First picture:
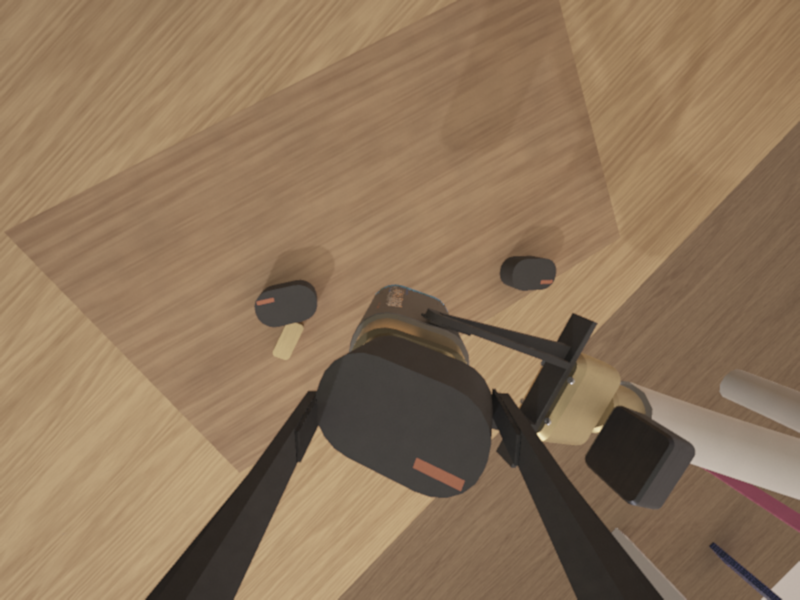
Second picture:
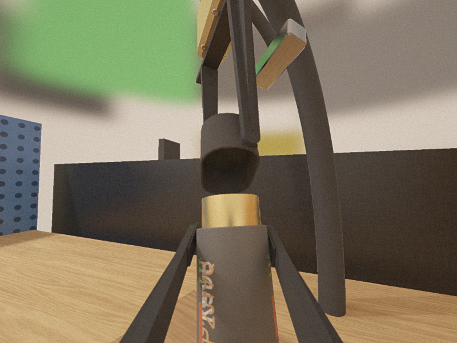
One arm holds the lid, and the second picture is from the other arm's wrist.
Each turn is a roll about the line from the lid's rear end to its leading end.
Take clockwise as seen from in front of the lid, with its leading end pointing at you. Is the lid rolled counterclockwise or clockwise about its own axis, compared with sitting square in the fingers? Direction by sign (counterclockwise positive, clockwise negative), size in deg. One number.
+17.3
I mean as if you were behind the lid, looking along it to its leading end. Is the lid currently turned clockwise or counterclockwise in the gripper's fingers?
clockwise
